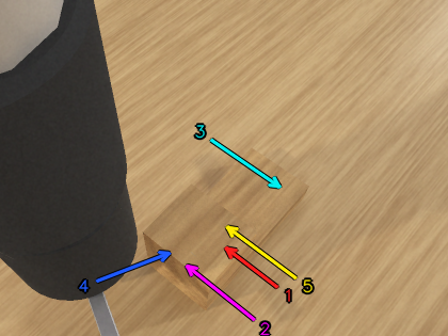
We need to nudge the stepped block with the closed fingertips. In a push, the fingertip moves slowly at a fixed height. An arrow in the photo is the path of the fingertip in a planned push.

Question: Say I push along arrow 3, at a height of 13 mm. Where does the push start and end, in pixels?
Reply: From [211, 140] to [279, 186]

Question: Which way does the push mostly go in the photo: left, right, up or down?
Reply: right

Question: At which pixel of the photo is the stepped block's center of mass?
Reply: [217, 232]

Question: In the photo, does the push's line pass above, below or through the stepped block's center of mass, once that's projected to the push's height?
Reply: Above it

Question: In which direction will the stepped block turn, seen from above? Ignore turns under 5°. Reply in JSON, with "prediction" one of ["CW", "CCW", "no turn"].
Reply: {"prediction": "CW"}
